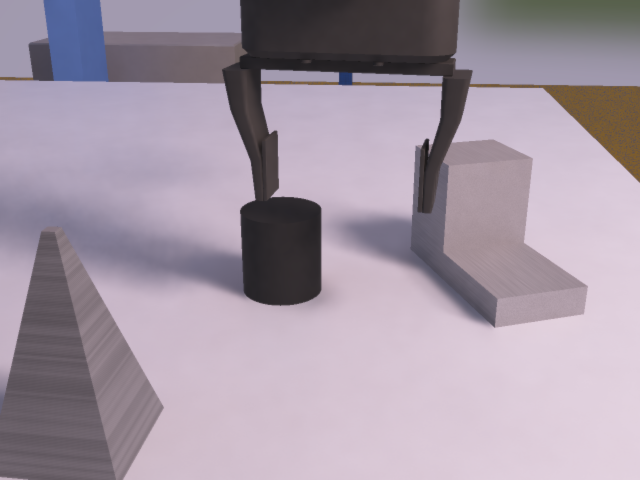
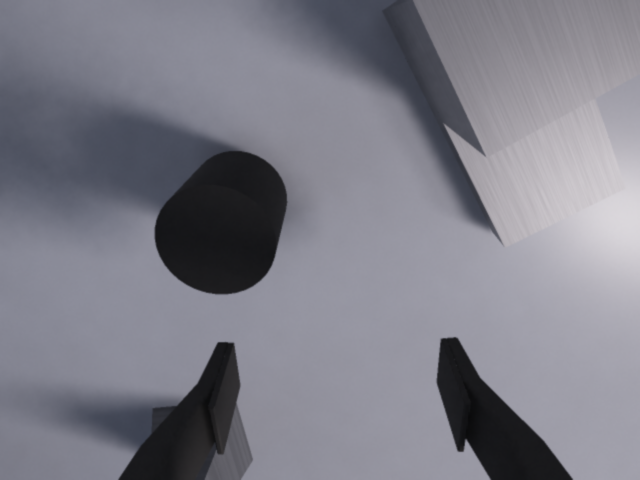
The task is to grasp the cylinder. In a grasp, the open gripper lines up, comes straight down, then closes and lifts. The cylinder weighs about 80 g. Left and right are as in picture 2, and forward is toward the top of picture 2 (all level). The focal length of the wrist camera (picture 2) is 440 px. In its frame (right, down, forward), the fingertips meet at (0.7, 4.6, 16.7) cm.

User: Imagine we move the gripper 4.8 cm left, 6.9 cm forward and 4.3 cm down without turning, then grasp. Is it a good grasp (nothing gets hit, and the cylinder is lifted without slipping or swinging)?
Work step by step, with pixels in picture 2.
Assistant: Open fingertips: (126, 158) and (314, 151)
Their height above the table: 3.1 cm
Way in: clear.
The fingers overlap it by 2.0 cm from their tips.
They only catch its edge, so the first finger pushes it aside.
Answer: No.

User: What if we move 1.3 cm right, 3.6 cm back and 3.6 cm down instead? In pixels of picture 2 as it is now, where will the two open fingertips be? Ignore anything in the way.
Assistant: (284, 370) and (440, 367)

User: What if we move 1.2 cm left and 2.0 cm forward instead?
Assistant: (201, 320) and (411, 316)
